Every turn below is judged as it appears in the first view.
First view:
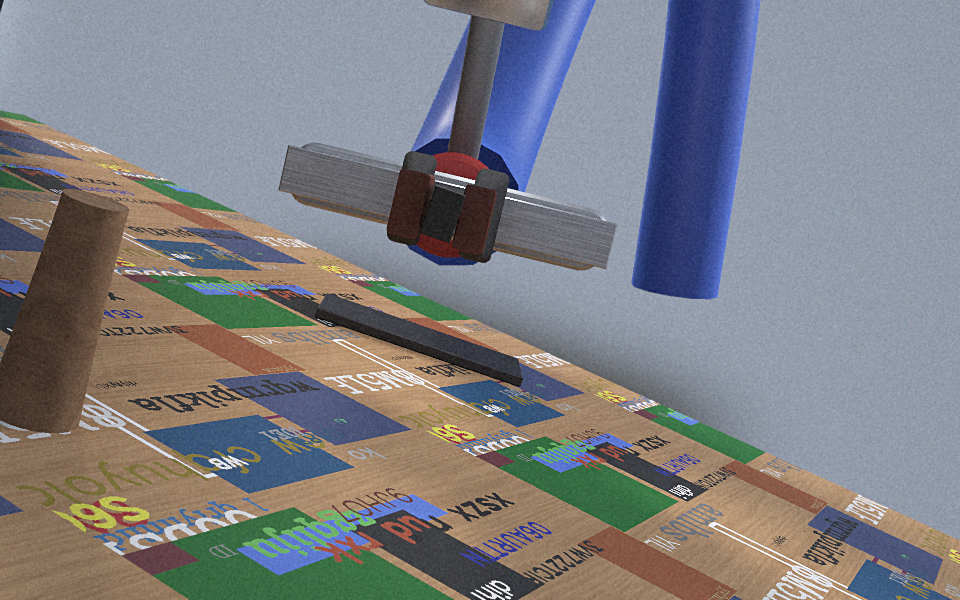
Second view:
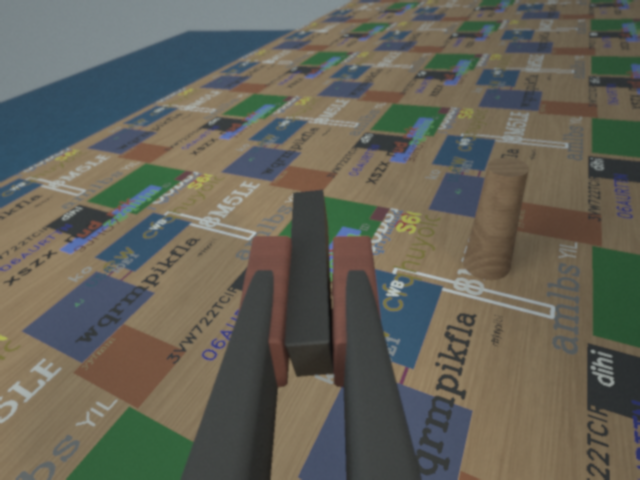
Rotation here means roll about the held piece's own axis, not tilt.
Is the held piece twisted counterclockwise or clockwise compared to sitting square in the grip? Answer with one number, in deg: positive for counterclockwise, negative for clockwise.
-6
